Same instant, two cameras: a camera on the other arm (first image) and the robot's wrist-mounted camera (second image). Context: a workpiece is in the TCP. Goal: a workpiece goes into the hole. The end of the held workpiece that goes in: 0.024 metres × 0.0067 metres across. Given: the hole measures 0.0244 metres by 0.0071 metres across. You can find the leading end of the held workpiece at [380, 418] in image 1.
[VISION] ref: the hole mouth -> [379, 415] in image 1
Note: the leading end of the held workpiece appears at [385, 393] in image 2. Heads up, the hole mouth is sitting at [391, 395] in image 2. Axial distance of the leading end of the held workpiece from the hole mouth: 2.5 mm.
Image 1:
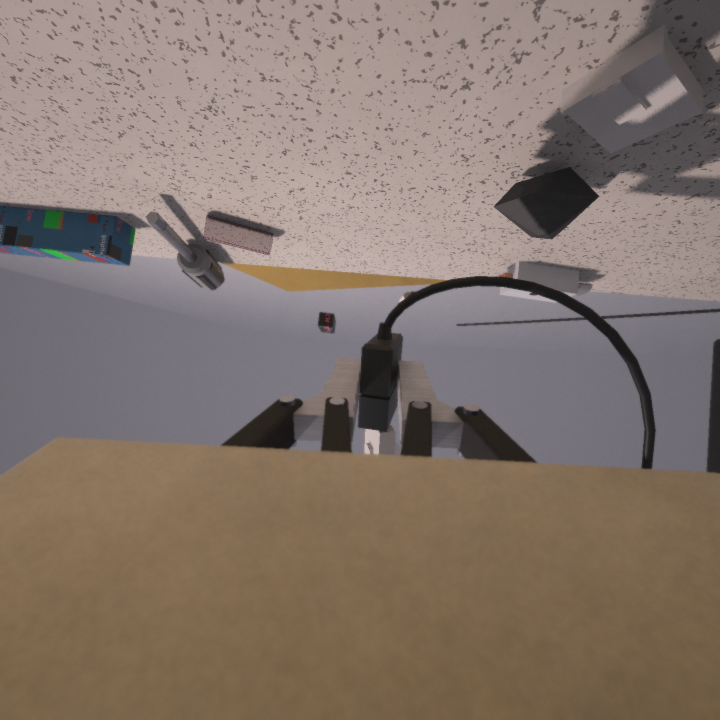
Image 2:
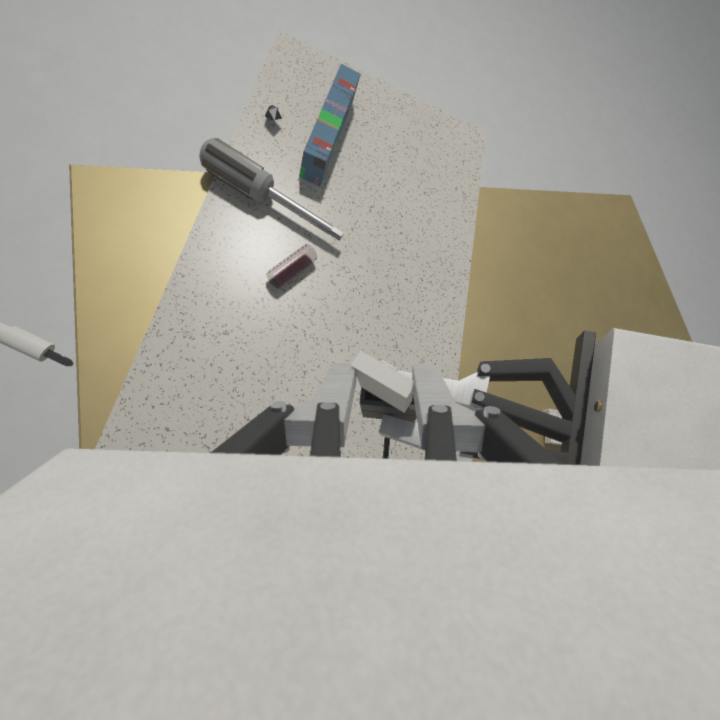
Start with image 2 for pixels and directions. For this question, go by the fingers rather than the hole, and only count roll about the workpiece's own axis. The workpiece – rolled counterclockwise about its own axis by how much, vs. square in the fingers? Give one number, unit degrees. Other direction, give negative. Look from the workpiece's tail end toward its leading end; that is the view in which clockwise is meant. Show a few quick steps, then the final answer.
Across its leading end, its midline runs from [364, 380] to [408, 406]
Square in the fingers, that would run from [360, 393] to [411, 393]
So it's rolled about 31° clockwise
Answer: -31
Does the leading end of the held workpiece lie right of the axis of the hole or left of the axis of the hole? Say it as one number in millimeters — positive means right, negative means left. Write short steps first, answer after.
Leading end at [385, 393], hole at [391, 395]
Gap along the axis ≈ 2.5 mm
Pushed straight in, it lands at [385, 394]
Its miss has a component of 5.2 px left
Scale that way ≈ 2.12 px/mm
Offset = 5.2 / 2.12 = 2.5 mm
Answer: -2.5
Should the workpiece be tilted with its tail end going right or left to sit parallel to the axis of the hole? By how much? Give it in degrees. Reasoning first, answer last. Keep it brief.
Leading end at [385, 393]
20 mm back along its center line: [384, 380]
If it were straight, that would be at [386, 381]
The difference has a component of 2.5 px left
At about 2.42 px/mm, that's 2.5 / 2.42 = 1.0 mm
Its tail end leans asin(1.0 / 20) = 3° that way, so its leading end points right
Answer: right, 3°
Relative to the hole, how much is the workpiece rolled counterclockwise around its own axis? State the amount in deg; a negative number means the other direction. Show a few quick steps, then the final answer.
Across its leading end, its midline runs from [364, 380] to [408, 406]
Matched to the hole, that would run from [360, 391] to [411, 395]
So it's rolled about 26° clockwise
Answer: -26
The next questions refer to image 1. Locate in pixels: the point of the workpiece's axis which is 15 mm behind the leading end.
[378, 448]
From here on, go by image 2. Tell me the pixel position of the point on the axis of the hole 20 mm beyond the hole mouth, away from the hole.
[392, 383]
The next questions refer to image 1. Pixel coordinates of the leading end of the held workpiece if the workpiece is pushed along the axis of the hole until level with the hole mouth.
[380, 413]
